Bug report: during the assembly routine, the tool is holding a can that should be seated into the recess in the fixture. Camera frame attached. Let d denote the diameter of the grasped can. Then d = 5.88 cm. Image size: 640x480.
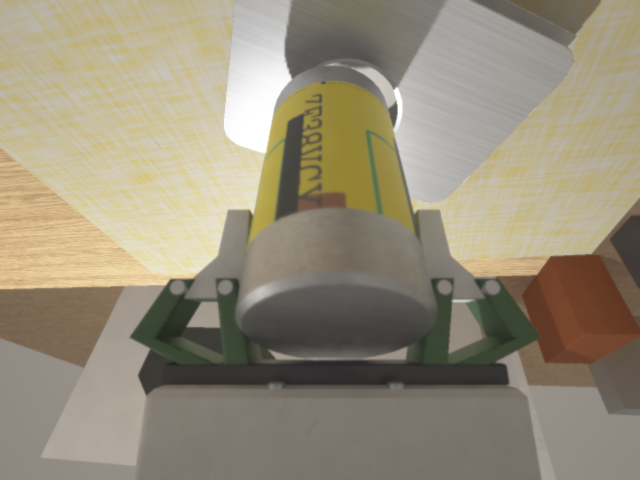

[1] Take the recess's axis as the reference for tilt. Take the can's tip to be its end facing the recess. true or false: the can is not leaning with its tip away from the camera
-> false
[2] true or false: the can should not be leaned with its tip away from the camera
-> true
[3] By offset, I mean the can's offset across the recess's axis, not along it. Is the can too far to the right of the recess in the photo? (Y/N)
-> N
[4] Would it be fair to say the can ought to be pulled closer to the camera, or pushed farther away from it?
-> pushed
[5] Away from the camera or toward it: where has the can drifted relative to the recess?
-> Toward it
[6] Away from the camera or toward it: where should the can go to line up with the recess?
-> Away from it
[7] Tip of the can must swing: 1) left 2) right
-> 2
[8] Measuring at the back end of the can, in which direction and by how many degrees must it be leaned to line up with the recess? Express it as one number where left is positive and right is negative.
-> +4°
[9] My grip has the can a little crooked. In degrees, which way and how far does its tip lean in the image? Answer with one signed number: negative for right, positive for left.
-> 4°
